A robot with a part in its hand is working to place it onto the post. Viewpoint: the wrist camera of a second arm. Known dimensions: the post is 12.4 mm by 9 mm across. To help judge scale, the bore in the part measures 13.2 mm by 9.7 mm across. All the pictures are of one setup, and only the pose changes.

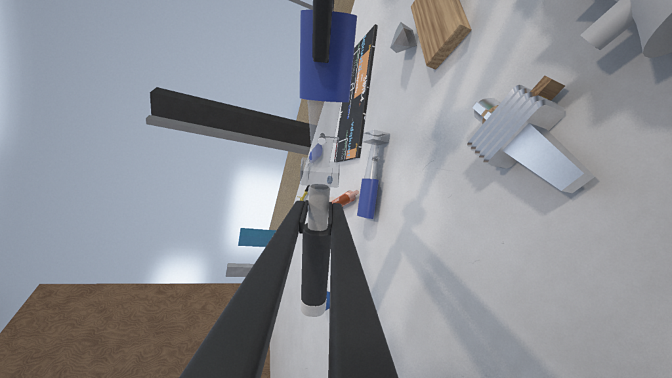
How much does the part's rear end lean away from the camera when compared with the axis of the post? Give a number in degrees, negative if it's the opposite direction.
0.0
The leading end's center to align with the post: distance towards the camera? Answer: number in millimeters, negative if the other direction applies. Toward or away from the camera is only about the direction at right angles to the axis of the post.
0.0
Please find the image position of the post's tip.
(319, 186)

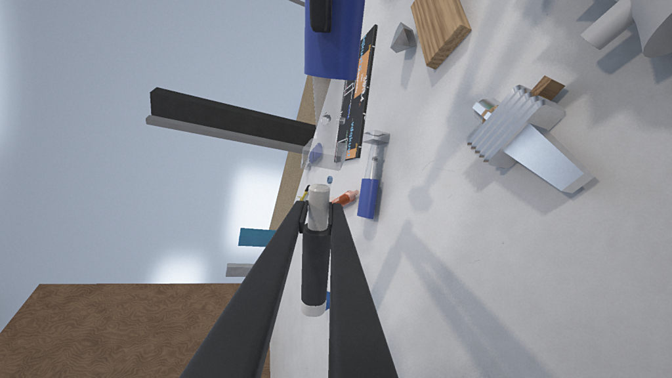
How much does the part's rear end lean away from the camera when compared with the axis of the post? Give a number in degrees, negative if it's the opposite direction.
-7.0
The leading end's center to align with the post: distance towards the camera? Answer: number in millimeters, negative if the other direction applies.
1.3
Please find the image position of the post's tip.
(319, 186)

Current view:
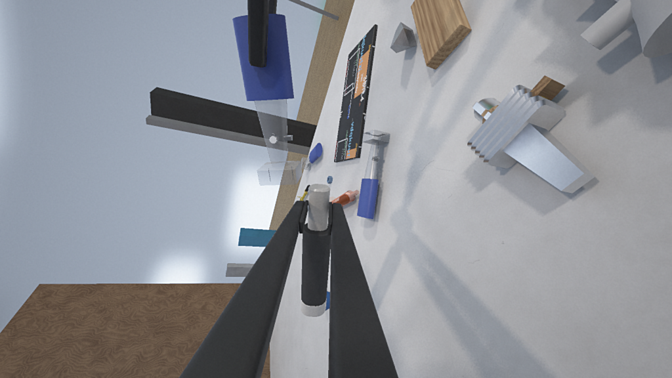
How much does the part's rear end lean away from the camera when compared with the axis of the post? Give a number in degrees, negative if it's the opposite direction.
5.4
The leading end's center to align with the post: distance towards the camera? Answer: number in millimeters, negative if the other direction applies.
3.7
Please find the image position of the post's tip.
(319, 186)

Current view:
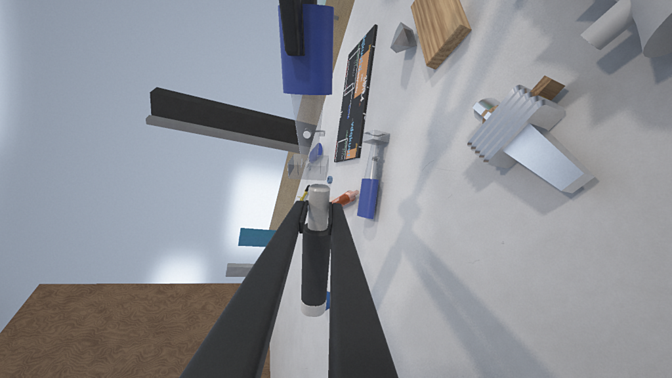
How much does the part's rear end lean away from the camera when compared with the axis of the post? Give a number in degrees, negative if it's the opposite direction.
-0.5
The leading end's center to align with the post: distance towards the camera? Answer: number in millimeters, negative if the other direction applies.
3.7
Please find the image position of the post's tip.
(319, 186)

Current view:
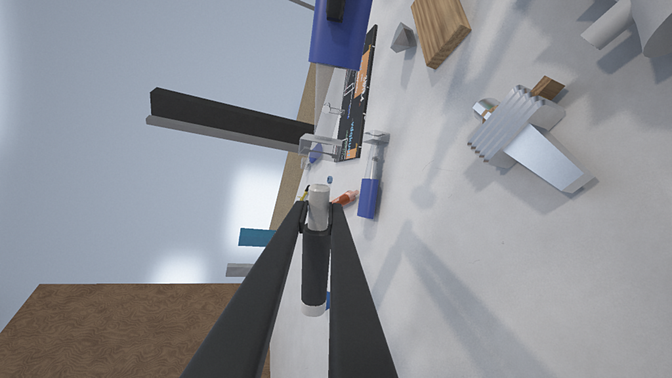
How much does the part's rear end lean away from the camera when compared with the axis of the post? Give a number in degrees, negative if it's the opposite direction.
4.2
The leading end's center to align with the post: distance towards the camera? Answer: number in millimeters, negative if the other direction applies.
-2.1
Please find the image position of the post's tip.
(319, 186)

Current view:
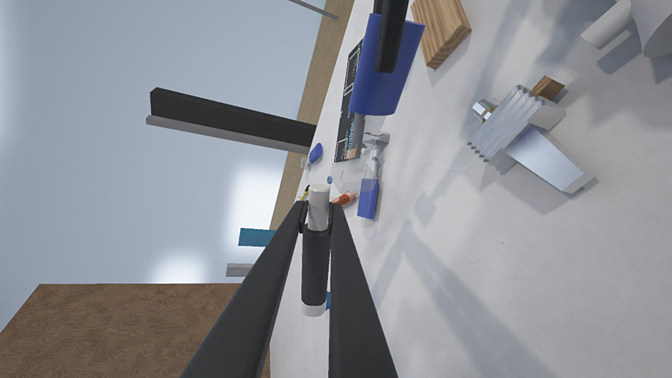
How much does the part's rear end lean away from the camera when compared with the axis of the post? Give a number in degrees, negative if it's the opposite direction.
-13.3
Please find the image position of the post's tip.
(319, 186)

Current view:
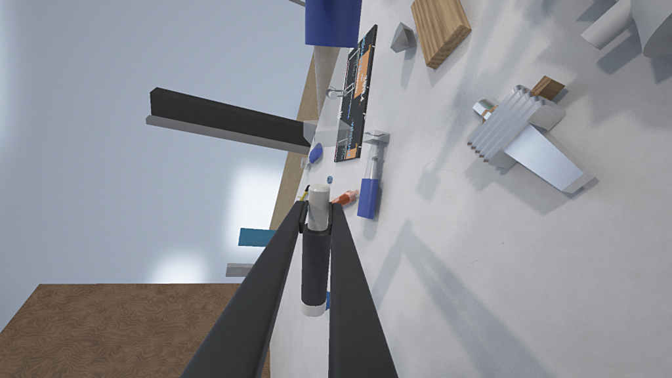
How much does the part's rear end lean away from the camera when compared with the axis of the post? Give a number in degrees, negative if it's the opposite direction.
-5.8
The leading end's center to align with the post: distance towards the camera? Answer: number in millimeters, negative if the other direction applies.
-0.1
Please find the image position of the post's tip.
(319, 186)
